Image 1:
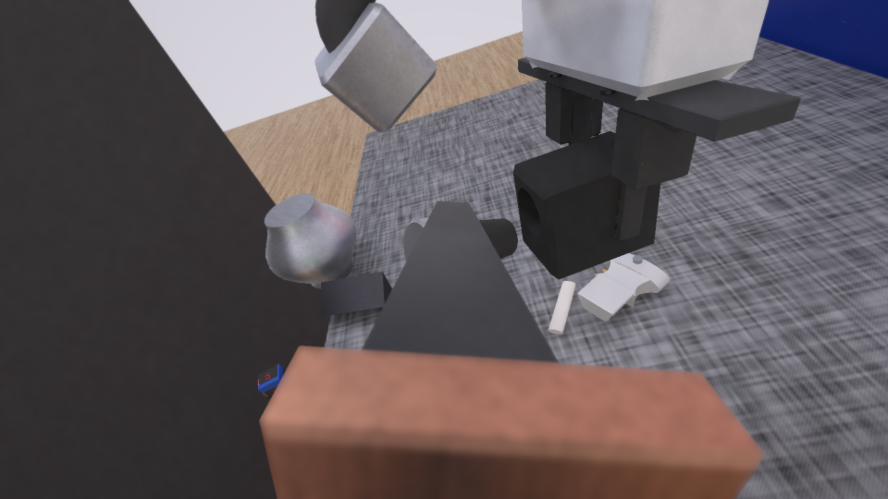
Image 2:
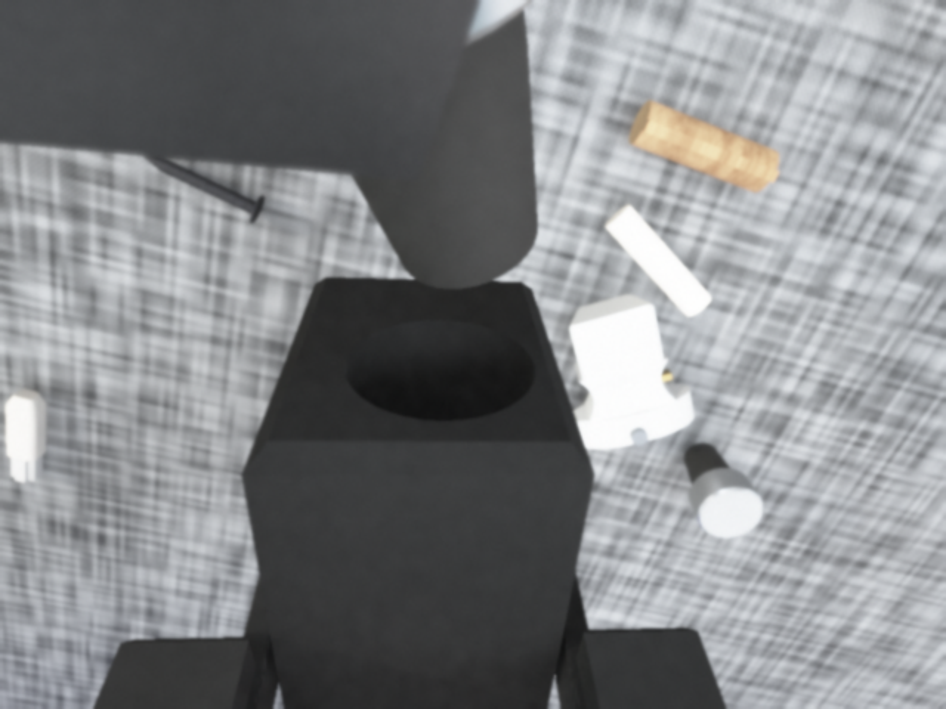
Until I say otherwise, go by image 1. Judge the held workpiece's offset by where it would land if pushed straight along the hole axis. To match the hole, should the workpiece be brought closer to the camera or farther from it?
Closer

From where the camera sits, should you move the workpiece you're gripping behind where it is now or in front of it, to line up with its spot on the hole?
In front

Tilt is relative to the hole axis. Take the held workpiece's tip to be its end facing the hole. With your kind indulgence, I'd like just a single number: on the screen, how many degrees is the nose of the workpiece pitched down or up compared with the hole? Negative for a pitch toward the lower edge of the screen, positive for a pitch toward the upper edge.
-6°

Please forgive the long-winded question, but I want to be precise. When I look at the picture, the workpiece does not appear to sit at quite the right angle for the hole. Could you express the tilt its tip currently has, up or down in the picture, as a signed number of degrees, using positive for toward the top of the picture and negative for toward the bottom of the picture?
-6°

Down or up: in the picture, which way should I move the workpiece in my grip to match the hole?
up

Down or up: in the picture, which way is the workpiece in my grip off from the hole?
down

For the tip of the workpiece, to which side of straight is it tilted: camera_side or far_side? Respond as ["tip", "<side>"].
["tip", "far_side"]

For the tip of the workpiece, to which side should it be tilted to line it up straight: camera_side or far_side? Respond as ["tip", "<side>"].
["tip", "camera_side"]
